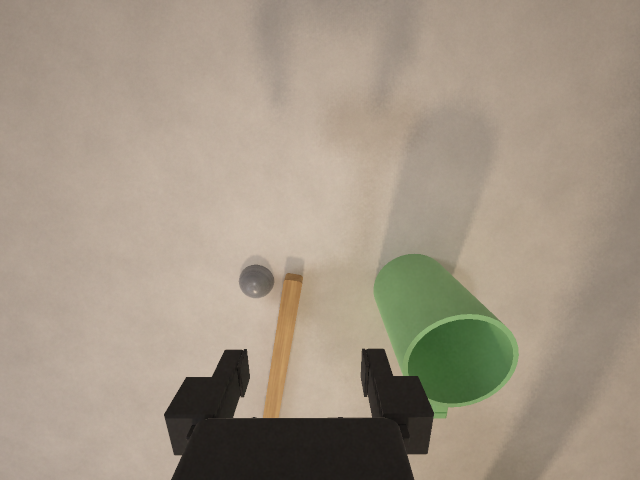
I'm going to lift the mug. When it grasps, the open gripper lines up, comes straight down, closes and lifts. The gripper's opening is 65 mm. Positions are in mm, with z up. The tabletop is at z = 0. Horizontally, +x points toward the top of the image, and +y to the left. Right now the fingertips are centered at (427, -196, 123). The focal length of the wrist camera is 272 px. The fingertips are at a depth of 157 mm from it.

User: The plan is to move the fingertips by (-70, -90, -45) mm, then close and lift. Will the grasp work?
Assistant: Yes.

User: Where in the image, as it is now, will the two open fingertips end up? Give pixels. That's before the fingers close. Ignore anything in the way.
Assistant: (380, 392) and (459, 391)

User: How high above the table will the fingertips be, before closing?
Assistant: 77 mm
